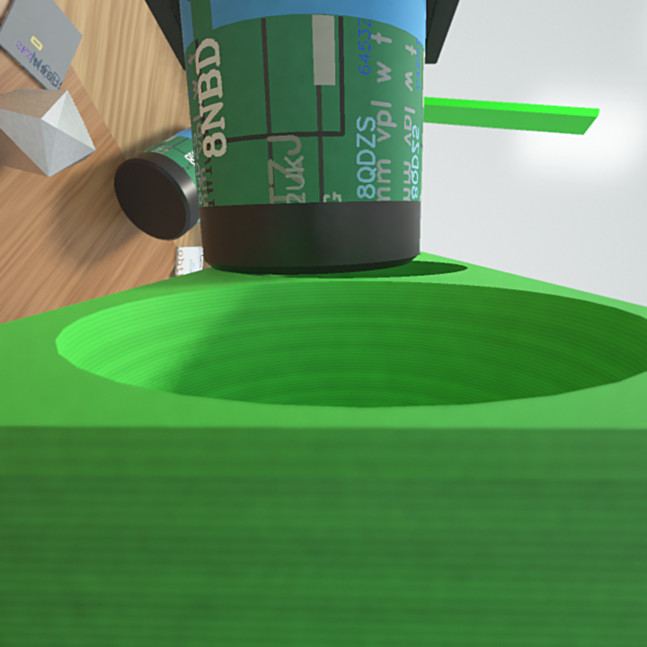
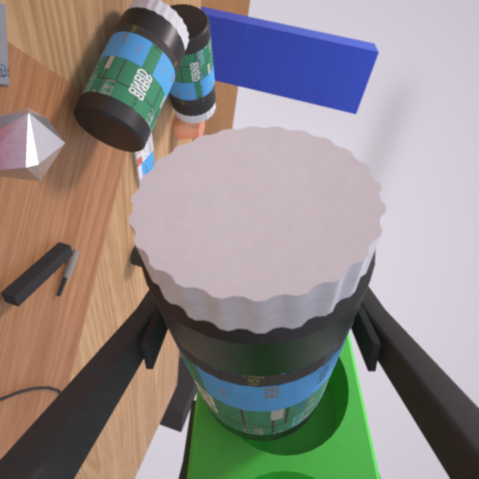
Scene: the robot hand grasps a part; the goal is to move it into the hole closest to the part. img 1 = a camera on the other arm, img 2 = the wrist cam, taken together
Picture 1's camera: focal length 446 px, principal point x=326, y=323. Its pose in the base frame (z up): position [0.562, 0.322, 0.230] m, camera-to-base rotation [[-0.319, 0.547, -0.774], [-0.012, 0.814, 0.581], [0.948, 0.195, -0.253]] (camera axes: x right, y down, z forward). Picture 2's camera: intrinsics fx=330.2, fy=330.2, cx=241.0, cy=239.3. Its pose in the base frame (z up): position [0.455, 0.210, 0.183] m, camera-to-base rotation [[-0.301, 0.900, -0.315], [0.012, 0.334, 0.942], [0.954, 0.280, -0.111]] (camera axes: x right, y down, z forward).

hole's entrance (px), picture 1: x=346, y=266
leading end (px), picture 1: x=312, y=261
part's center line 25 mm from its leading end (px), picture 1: x=309, y=165
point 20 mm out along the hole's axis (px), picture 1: x=346, y=189
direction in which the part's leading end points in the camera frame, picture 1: [0.03, 0.97, 0.24]
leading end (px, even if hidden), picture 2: x=260, y=372
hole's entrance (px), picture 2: x=280, y=378
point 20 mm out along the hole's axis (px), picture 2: x=282, y=360
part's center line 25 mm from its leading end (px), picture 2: x=260, y=351
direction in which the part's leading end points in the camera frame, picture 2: [0.06, 0.66, 0.75]
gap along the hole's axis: 1.3 mm
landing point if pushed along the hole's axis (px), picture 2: x=260, y=373
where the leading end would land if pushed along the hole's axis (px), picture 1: x=312, y=266
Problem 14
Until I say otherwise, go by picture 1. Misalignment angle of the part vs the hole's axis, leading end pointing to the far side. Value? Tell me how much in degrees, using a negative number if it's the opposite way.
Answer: 2
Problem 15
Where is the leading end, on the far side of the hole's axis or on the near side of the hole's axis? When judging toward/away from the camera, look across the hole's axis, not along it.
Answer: far side
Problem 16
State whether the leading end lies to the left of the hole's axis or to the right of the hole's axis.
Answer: left
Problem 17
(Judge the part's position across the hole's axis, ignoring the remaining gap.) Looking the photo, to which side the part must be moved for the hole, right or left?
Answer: Right
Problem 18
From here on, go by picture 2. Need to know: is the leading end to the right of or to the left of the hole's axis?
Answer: left
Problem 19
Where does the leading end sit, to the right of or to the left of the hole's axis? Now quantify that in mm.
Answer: 9.5 mm left
